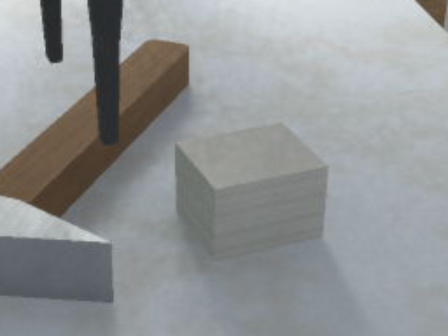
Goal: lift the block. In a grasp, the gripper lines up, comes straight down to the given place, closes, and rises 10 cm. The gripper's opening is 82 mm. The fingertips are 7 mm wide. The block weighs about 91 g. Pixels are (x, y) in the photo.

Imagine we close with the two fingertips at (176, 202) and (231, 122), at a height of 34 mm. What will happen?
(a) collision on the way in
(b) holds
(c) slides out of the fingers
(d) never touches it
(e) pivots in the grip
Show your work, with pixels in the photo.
Way in: clear.
The fingers overlap it by 4 mm from their tips.
They meet a corner or a slope.
That's too steep for friction to hold.
Answer: c
